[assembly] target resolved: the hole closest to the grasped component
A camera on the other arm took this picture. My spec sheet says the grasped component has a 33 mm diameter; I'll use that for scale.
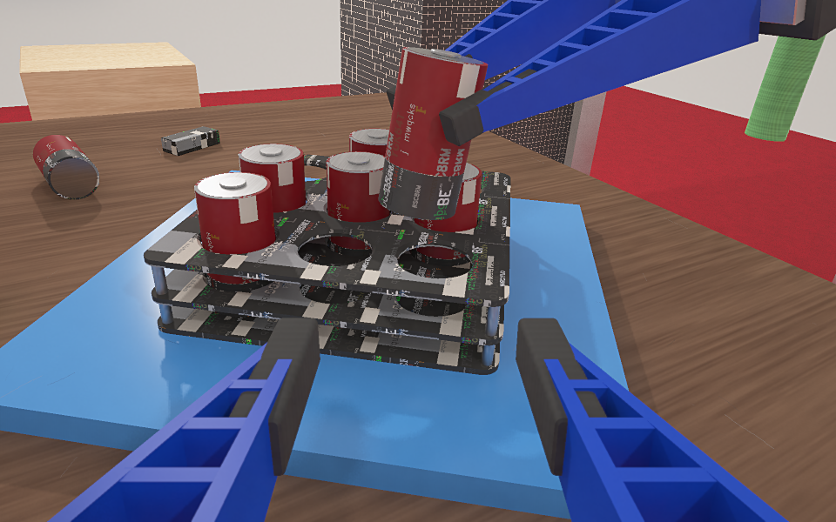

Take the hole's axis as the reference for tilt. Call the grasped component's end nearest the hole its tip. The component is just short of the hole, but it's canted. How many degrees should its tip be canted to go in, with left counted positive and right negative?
-7°
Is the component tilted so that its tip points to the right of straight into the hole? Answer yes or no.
no
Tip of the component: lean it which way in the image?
Right
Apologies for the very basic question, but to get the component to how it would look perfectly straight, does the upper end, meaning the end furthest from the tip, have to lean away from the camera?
No
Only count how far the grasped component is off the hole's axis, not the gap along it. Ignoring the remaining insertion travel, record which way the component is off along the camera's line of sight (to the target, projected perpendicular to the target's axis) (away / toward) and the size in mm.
Toward, 5 mm
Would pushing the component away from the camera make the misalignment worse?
No
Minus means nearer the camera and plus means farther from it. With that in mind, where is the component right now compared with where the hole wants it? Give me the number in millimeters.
-5 mm
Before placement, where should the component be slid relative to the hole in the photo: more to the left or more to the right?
It should be slid more to the right.
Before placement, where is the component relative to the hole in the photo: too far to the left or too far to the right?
It's too far to the left.
